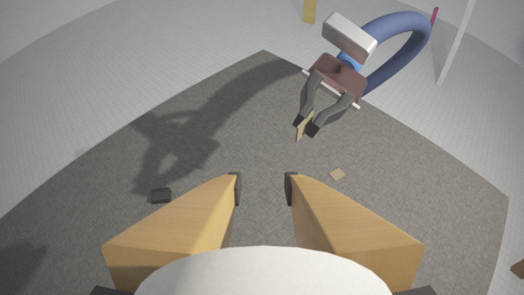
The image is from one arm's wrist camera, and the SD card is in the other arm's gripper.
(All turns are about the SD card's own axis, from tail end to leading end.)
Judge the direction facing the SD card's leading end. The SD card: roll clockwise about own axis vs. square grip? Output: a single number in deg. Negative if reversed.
-17
